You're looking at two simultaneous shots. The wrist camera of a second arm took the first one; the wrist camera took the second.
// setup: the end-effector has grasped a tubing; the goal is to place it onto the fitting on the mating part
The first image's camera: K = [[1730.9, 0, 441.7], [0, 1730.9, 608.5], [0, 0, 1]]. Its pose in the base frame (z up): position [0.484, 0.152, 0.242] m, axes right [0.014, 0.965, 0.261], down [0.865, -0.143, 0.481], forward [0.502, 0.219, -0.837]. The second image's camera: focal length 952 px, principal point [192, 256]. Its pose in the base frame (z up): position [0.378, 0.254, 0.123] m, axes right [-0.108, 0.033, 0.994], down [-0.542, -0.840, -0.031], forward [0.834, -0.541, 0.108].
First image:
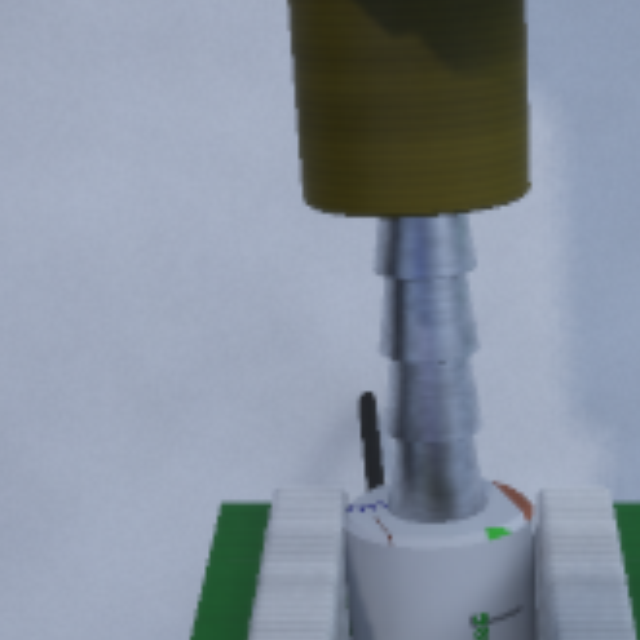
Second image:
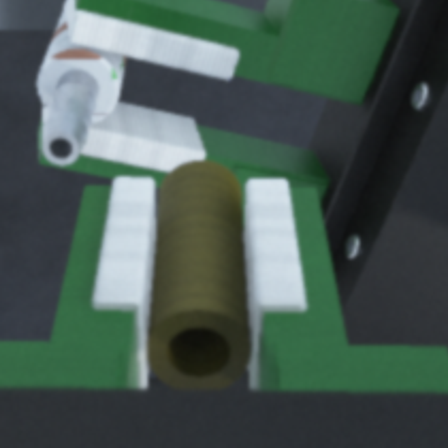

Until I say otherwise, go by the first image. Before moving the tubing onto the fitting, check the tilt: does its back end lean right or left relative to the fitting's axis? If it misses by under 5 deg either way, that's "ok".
ok

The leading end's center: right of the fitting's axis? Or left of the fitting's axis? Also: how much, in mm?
Left, 0.3 mm

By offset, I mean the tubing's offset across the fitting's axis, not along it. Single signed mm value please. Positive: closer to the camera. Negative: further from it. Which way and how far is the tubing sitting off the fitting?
24.2

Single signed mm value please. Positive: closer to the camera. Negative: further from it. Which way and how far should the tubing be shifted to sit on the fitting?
-24.2
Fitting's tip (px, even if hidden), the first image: [421, 187]
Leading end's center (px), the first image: [416, 197]
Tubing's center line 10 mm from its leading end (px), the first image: [408, 23]
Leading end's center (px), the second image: [200, 195]
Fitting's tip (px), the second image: [61, 148]
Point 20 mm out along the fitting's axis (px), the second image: [43, 208]
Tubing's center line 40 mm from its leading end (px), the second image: [198, 345]
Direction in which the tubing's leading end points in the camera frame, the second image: [0.01, -0.54, 0.84]
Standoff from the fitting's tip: 3.6 mm
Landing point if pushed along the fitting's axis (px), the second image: [200, 185]
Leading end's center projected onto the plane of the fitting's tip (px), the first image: [419, 256]

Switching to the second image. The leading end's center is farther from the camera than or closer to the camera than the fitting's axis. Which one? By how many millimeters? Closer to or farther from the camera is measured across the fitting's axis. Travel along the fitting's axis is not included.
Farther, 3.0 mm

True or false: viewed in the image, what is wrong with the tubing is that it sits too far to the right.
True
